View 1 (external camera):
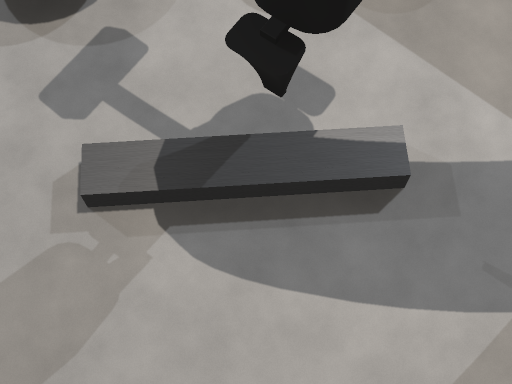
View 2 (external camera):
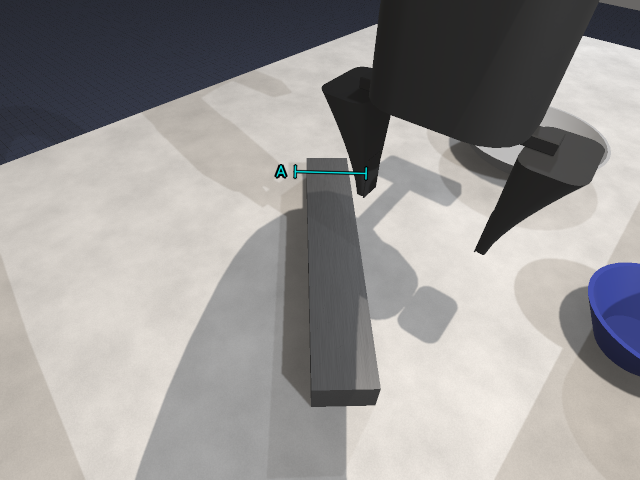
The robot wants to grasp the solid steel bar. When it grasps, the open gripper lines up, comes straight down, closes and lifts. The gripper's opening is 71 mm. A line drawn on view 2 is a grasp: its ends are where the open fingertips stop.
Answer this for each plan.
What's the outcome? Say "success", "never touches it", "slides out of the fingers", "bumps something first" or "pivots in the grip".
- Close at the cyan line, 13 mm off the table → pivots in the grip
